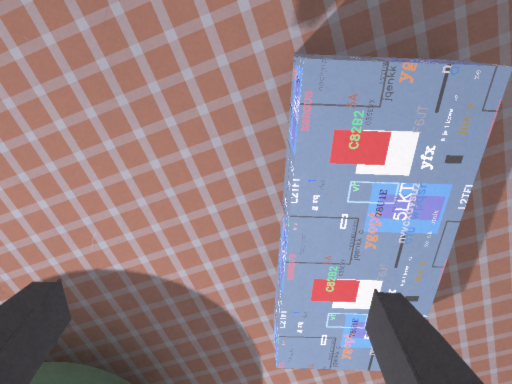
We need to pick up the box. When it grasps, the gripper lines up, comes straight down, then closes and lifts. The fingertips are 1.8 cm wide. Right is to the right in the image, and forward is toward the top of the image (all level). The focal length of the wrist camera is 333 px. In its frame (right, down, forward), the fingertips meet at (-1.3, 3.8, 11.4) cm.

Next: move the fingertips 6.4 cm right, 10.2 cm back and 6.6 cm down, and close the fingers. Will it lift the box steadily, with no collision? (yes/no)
yes
